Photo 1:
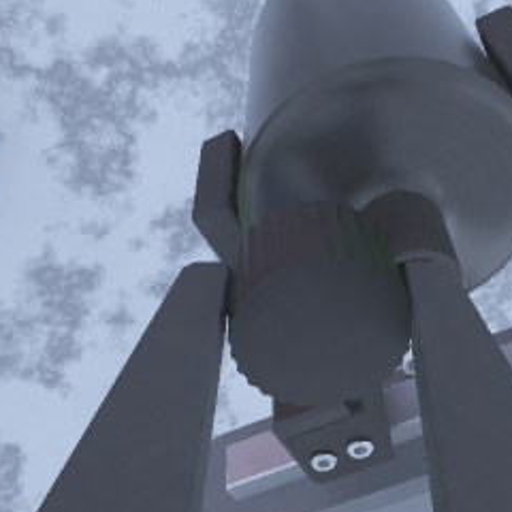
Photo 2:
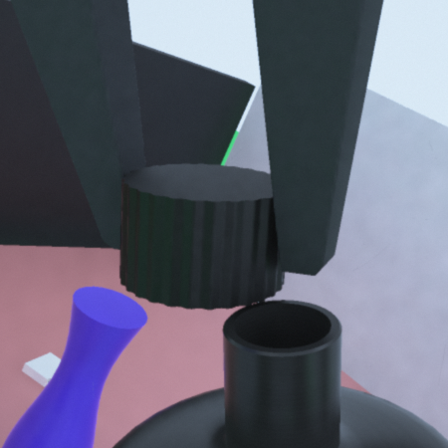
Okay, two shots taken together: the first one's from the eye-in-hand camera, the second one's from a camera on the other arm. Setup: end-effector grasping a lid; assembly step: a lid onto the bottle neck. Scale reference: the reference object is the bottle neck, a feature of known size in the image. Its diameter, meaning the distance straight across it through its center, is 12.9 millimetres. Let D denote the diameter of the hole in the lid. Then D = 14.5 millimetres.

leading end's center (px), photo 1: [312, 271]
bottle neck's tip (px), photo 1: [415, 292]
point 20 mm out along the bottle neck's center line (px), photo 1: [447, 420]
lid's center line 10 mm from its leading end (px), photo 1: [320, 323]
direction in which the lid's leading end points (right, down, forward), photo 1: [-0.10, -0.42, 0.90]
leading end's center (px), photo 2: [203, 277]
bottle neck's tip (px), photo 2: [282, 324]
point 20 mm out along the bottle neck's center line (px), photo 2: [281, 143]
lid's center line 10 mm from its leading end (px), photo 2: [207, 197]
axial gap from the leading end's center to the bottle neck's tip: 1.3 mm
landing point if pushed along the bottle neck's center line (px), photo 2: [203, 286]
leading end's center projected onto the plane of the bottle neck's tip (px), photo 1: [311, 264]
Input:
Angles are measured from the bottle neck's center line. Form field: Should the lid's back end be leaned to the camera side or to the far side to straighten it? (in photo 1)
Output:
The back end should be leaned 3.7° to the far side.
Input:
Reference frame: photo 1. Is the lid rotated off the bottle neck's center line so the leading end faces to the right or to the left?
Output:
left
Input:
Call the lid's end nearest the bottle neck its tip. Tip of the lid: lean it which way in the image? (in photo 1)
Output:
Right
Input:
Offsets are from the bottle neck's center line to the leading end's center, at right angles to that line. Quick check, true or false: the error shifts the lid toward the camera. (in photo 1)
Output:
True
